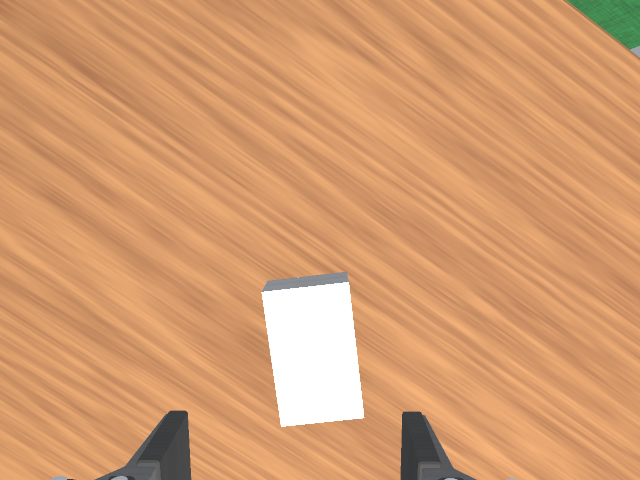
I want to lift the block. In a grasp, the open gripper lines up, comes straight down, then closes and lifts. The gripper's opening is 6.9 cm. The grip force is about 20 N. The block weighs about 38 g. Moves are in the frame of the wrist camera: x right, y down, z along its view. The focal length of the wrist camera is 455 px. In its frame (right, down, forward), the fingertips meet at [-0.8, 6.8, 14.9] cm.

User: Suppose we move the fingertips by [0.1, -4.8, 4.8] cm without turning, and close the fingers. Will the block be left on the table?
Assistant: No.

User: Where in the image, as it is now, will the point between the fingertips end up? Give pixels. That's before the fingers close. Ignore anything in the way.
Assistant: [304, 285]

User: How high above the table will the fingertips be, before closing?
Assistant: 1.2 cm
